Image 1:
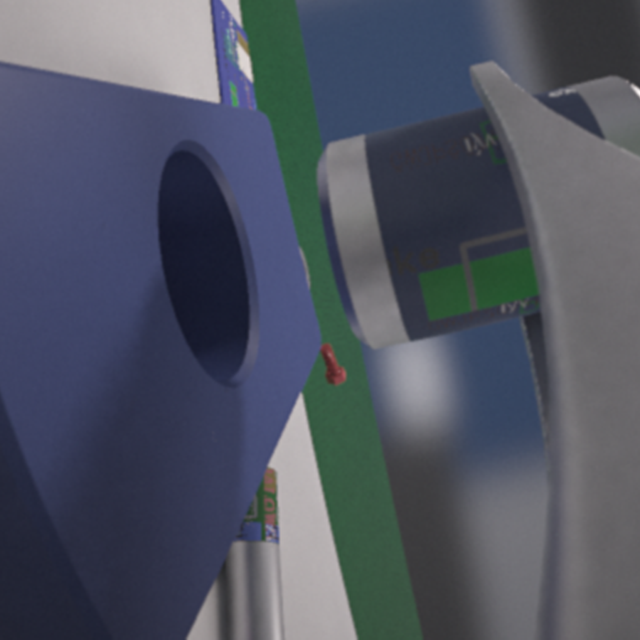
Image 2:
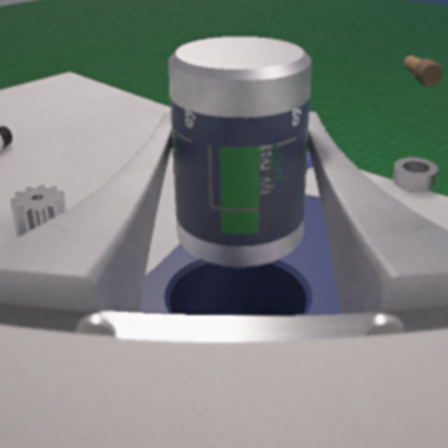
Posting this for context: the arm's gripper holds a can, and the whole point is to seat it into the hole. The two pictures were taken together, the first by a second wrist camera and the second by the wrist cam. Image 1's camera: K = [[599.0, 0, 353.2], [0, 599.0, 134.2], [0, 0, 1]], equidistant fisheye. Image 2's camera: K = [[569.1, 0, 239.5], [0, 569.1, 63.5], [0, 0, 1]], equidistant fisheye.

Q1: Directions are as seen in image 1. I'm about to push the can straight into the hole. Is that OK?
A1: Yes. It's lined up and straight, so guide it straight in.
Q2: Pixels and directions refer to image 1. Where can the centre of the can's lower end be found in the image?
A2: [343, 248]
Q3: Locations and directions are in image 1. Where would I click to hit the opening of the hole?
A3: [216, 262]
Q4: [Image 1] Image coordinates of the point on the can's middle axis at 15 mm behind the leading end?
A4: [429, 228]
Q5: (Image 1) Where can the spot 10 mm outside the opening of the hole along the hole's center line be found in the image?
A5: [268, 252]
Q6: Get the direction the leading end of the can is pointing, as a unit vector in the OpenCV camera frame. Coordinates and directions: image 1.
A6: [-0.97, 0.23, 0.08]
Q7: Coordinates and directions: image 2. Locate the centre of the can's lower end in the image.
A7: [239, 235]
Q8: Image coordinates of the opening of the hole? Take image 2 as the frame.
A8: [238, 293]
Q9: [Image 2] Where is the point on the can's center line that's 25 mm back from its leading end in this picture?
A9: [239, 156]
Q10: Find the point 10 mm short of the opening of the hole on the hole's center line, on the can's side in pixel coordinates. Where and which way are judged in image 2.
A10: [238, 268]
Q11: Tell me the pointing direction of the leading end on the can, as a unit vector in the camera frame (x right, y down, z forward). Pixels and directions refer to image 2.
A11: [0.00, 0.96, 0.27]
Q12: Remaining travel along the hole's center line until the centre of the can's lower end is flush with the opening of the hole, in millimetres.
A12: 23.6 mm
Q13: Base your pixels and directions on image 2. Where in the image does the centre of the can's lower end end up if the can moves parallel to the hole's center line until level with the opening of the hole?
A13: [239, 298]
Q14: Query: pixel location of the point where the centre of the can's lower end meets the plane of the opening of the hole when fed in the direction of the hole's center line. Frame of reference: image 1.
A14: [215, 273]
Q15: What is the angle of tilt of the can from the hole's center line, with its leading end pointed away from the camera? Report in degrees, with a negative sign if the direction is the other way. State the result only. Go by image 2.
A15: -0.2
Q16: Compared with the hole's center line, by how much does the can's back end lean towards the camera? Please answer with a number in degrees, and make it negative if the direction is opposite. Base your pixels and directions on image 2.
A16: -0.2
